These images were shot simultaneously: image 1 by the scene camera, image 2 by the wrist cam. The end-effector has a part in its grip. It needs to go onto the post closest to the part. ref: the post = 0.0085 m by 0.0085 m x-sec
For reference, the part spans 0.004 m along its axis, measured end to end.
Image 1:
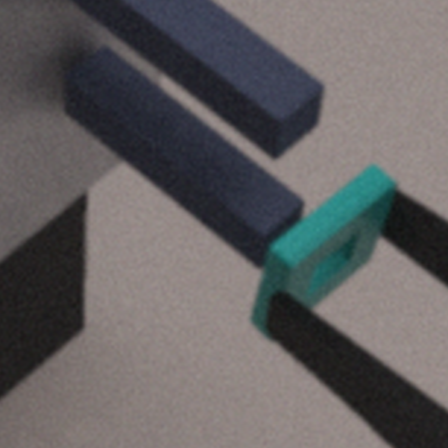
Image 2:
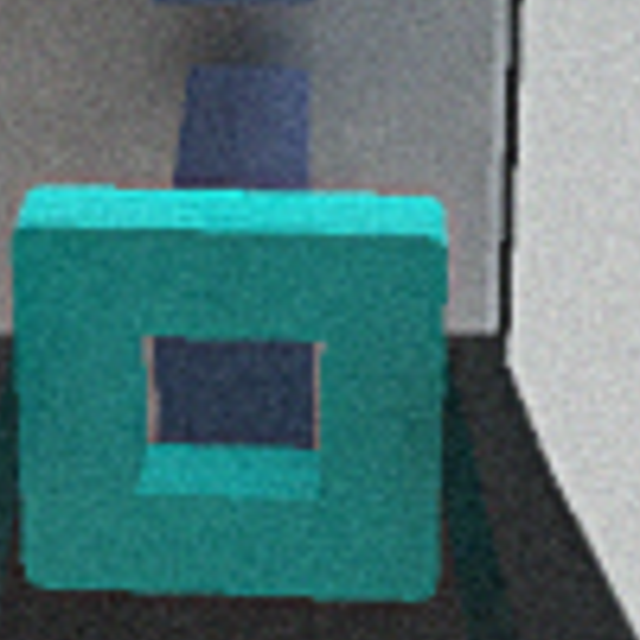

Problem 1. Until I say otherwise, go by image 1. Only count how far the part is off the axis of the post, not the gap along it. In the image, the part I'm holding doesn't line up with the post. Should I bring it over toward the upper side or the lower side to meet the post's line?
lower

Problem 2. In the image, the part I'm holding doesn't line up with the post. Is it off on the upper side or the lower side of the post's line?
upper

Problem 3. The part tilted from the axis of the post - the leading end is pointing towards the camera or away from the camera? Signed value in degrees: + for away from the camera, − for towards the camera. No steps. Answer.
-2.7

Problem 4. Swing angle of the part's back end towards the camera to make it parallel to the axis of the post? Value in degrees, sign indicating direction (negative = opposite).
2.7

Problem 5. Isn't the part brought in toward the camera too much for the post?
Yes

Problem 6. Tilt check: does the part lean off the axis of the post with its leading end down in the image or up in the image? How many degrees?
3.7° up

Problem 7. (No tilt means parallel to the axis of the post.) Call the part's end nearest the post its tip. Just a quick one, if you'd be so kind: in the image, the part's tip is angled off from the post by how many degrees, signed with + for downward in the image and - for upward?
-3.7°
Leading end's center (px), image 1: (310, 243)
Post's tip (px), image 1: (282, 235)
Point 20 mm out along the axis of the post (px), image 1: (390, 322)
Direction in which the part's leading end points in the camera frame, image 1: [-0.69, -0.66, 0.29]
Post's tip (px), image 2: (234, 381)
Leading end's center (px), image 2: (233, 371)
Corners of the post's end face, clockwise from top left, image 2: (154, 308), (314, 310), (312, 452), (155, 450)
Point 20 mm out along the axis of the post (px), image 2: (221, 589)
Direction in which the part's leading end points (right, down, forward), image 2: [0.06, -0.34, 0.94]
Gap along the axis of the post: 4.7 mm
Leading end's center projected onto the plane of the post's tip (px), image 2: (236, 329)
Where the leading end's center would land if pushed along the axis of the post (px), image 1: (284, 222)
